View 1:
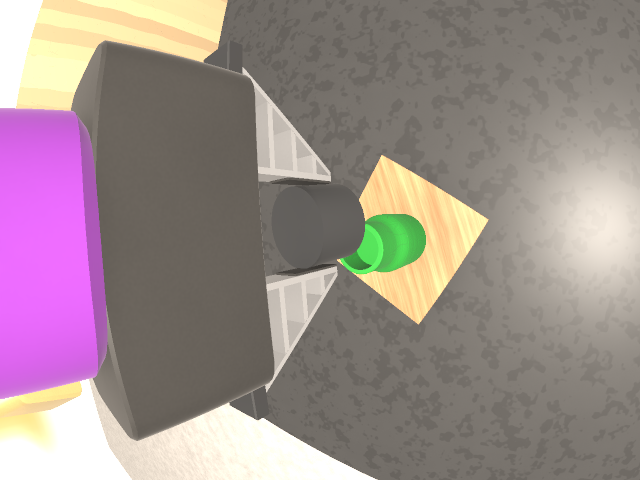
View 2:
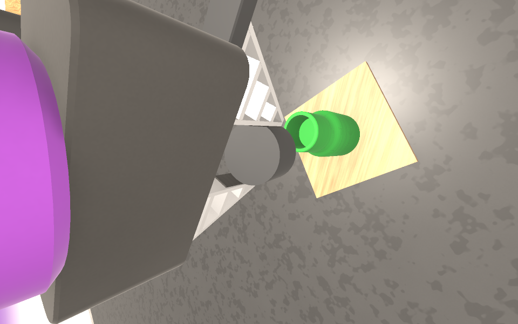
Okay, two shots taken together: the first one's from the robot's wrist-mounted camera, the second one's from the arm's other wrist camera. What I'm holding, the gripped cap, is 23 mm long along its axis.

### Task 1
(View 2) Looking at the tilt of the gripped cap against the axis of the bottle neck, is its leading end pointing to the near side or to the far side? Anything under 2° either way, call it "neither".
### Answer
Far side
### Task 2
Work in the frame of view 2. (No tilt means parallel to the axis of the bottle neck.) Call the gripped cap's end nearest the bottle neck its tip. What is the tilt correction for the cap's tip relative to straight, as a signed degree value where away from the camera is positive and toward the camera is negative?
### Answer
-14°
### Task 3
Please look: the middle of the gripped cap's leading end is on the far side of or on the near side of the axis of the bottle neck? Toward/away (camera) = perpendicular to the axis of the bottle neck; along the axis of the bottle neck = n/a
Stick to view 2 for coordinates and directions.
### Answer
Far side
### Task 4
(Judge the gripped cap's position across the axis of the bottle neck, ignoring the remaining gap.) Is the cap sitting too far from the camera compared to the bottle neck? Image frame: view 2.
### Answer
Yes
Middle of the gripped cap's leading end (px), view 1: (336, 220)
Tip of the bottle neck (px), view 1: (358, 248)
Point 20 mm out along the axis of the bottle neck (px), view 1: (336, 253)
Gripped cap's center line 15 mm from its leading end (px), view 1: (310, 225)
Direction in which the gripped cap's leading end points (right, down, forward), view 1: [0.73, -0.16, 0.66]
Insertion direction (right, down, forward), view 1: [0.57, -0.08, 0.82]
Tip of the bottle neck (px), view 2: (299, 131)
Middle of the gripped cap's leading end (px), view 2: (270, 151)
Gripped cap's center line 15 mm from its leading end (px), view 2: (257, 152)
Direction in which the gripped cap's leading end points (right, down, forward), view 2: [0.47, -0.10, 0.88]
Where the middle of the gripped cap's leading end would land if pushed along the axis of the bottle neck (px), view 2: (289, 150)
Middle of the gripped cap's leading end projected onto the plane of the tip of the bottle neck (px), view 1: (358, 219)
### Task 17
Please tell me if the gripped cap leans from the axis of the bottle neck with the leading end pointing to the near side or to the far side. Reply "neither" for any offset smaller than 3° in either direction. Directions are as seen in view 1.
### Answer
Near side
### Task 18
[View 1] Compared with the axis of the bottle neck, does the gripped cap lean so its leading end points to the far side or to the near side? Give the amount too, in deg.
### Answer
13° to the near side
